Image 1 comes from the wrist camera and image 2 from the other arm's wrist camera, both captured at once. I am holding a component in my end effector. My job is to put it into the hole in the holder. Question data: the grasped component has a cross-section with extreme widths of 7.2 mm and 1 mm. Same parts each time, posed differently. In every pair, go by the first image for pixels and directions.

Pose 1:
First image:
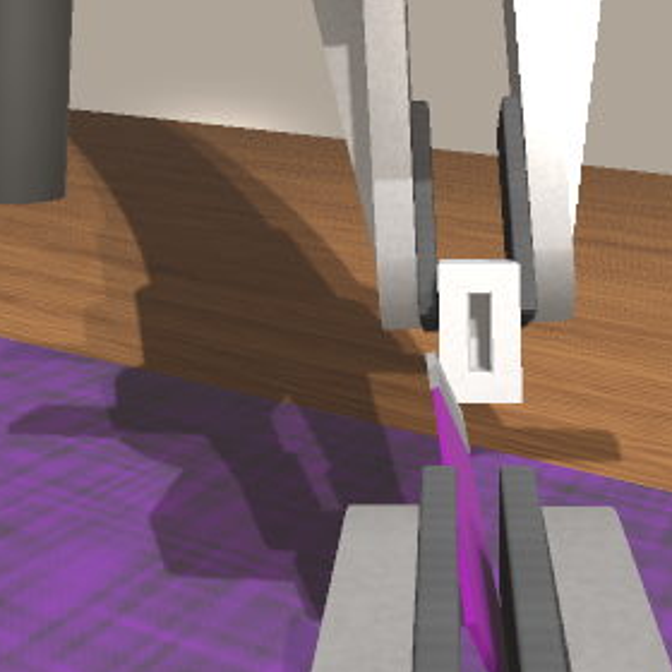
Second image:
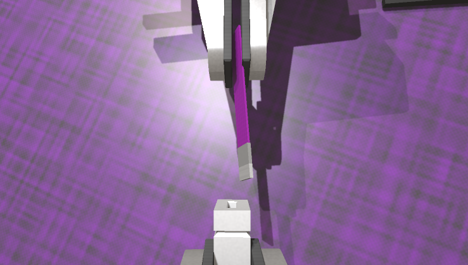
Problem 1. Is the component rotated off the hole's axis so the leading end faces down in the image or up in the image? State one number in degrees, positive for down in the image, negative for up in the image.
-12
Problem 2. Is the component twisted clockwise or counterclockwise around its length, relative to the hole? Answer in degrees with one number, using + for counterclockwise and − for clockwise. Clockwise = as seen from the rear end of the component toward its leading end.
23
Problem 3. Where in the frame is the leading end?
(443, 383)
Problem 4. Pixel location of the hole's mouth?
(479, 333)

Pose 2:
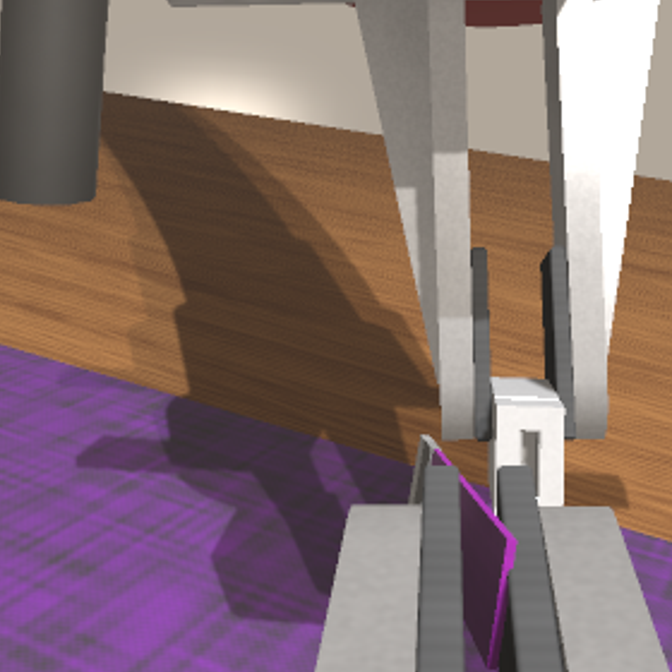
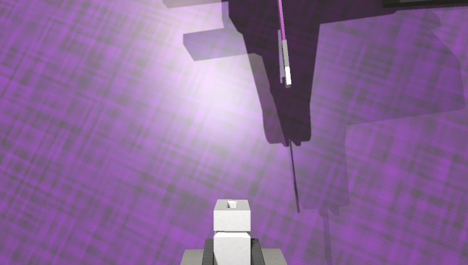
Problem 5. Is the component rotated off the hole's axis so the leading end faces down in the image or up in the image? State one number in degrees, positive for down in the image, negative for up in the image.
5
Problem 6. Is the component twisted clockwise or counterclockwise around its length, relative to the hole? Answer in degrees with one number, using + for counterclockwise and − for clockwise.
-9
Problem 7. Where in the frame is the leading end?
(419, 470)
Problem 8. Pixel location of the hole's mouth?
(529, 464)

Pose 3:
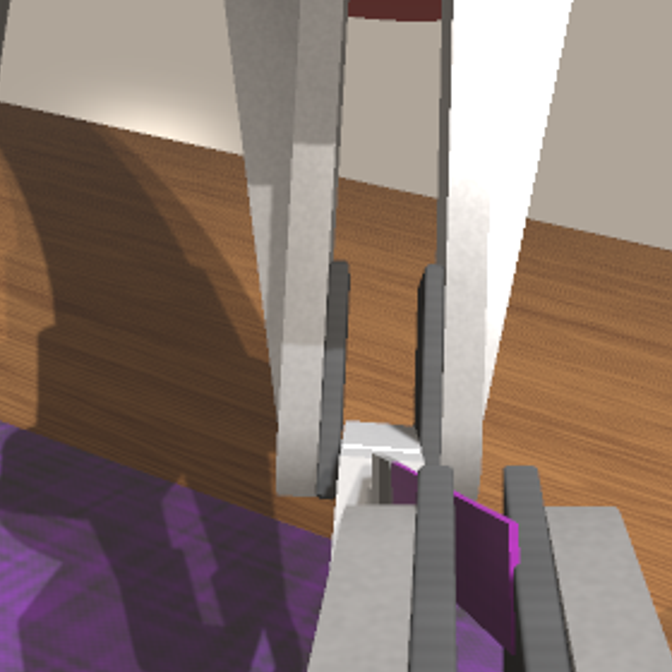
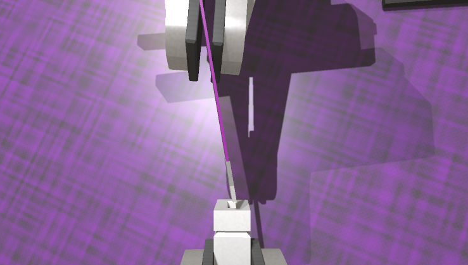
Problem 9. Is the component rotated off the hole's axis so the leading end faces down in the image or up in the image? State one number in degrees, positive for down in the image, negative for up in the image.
6
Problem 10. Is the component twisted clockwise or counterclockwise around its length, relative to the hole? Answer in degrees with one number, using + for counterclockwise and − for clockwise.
4
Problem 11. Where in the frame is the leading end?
(376, 489)
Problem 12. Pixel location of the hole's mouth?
(375, 533)
